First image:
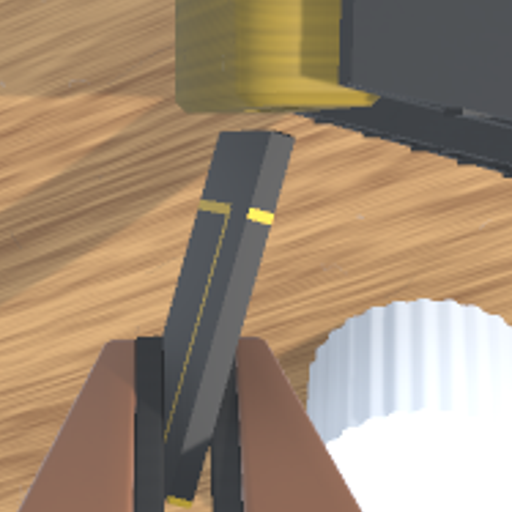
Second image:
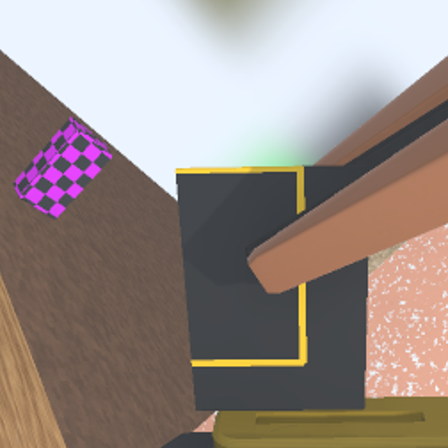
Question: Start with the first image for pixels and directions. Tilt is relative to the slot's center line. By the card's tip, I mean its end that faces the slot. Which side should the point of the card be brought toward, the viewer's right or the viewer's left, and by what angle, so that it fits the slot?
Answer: The viewer's left, 16°

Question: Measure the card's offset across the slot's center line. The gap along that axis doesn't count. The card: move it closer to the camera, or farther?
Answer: Closer

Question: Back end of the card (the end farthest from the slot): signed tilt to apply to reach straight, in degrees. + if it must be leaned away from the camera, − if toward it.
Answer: 3°

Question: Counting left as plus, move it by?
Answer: -1.4 mm
